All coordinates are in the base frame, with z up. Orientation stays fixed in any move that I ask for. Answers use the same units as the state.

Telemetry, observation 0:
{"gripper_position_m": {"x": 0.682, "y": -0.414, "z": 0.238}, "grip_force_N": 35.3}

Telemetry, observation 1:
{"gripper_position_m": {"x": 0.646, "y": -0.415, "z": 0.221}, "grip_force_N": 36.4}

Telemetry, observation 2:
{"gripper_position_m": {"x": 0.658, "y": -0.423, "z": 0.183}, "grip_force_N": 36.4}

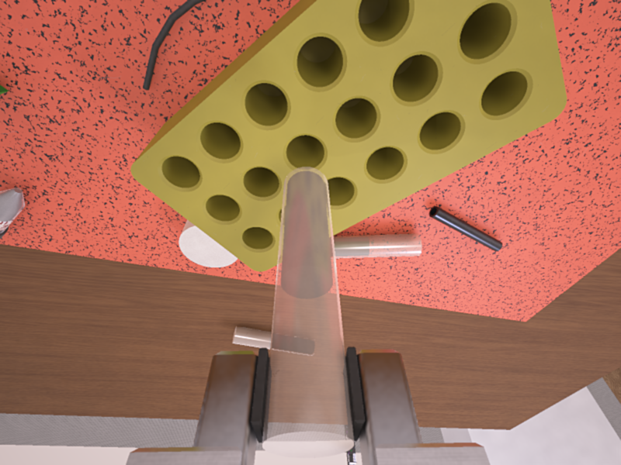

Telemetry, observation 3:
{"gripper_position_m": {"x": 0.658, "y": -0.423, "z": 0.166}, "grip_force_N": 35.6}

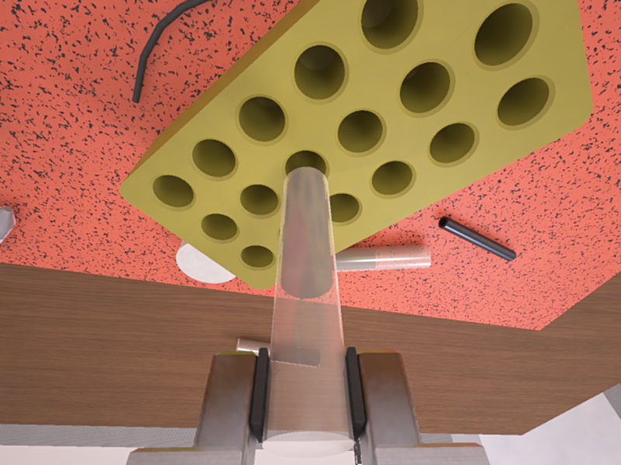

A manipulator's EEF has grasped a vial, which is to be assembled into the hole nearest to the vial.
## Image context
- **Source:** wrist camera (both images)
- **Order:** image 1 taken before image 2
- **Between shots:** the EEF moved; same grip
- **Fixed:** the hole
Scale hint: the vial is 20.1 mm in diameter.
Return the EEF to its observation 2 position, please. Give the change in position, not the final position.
{"x": 0.000, "y": 0.000, "z": 0.017}

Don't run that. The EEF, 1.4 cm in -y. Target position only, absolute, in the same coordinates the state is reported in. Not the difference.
{"x": 0.658, "y": -0.437, "z": 0.166}
